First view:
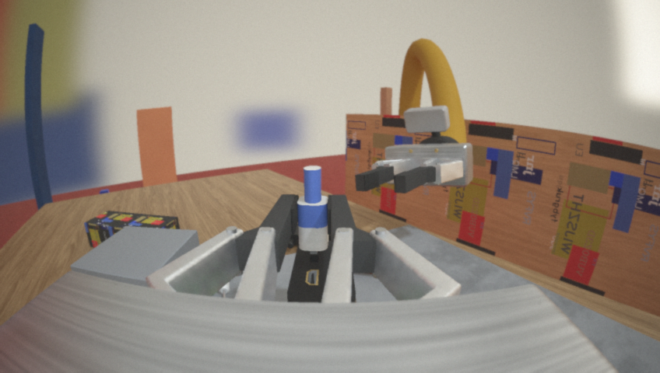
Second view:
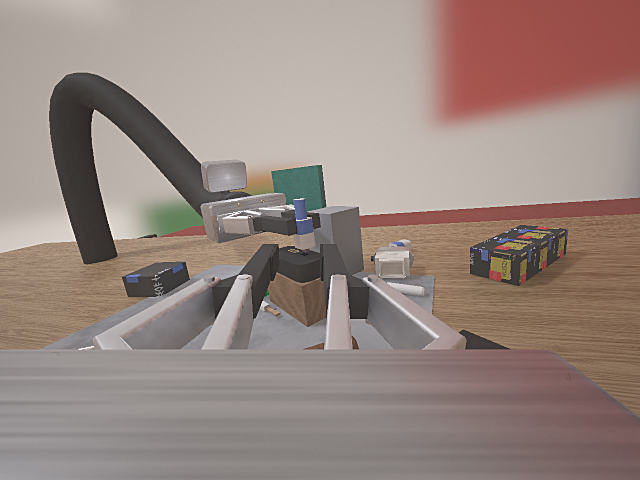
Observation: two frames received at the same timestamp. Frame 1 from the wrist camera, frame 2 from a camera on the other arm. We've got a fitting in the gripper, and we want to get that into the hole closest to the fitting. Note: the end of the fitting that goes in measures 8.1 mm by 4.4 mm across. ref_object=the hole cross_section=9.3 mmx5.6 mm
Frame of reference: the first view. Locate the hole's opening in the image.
x=314, y=258
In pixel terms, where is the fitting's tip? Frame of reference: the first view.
x=314, y=251
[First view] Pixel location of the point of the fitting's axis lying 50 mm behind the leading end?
x=312, y=174
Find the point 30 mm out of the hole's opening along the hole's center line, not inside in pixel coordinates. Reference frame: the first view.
x=313, y=214
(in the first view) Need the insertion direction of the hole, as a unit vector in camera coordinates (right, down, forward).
[0.00, 0.97, 0.25]
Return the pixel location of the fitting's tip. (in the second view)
x=305, y=251
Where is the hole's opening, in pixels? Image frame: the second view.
x=304, y=254
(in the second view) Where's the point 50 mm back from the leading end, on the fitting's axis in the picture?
x=299, y=203
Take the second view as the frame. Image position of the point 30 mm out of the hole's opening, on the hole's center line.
x=300, y=226
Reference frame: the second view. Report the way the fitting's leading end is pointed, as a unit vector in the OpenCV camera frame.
[0.12, 0.97, 0.23]
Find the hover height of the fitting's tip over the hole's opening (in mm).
3.9 mm
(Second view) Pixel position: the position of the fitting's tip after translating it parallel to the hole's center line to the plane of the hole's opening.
x=306, y=254
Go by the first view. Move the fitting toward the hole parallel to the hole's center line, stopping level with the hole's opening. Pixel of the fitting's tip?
x=314, y=256
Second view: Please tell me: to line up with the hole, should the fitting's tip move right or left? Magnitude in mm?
Left, 1.5 mm
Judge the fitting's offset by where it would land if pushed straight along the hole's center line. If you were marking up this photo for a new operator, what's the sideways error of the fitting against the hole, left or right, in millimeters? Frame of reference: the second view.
Right, 1.5 mm
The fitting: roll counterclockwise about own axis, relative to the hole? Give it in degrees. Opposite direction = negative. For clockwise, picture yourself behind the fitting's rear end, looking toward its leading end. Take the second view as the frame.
-2.1
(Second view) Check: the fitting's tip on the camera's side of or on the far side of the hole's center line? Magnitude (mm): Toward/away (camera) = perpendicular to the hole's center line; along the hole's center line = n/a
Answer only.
Camera's side, 2.3 mm
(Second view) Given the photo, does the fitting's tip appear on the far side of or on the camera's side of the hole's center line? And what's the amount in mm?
Camera's side, 2.3 mm
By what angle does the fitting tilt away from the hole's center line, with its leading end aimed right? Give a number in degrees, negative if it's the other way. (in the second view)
-0.2
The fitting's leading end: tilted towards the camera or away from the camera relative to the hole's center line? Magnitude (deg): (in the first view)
0.0°
